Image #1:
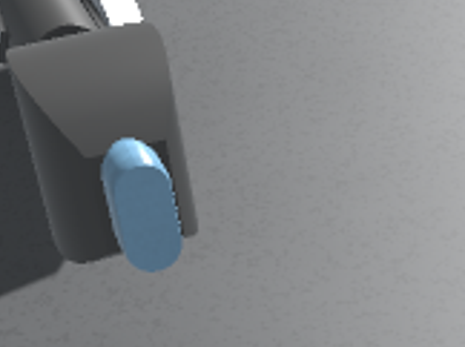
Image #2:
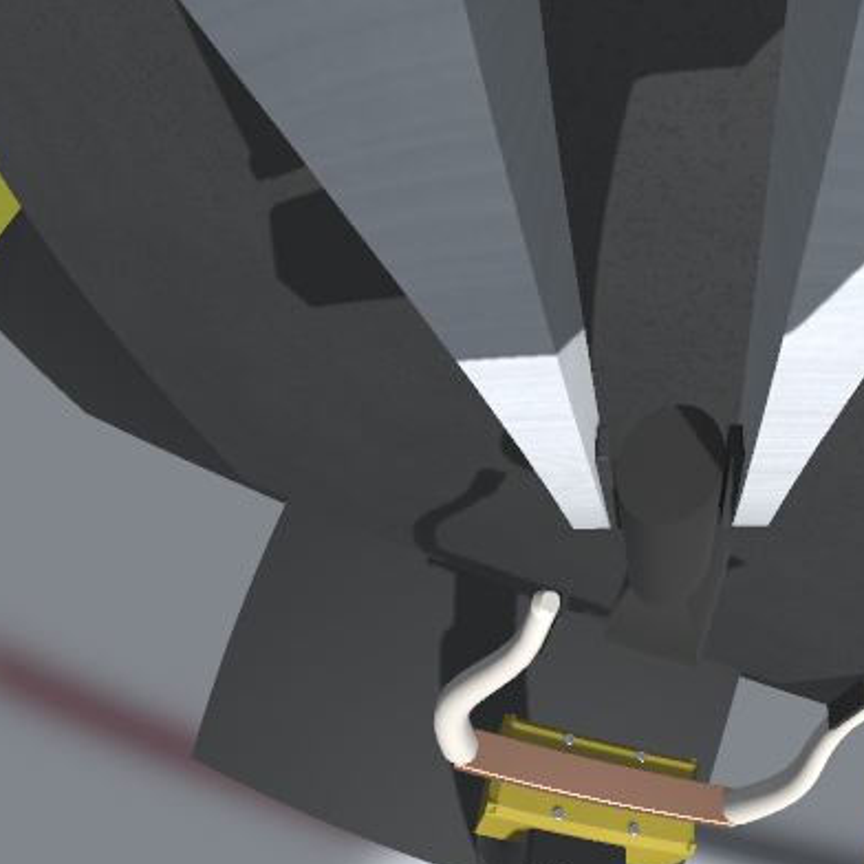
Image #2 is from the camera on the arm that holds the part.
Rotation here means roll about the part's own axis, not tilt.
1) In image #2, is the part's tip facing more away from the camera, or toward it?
away

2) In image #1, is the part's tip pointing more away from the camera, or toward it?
toward

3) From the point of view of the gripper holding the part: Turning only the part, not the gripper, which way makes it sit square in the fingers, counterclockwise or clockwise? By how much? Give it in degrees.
counterclockwise, 17.7 degrees
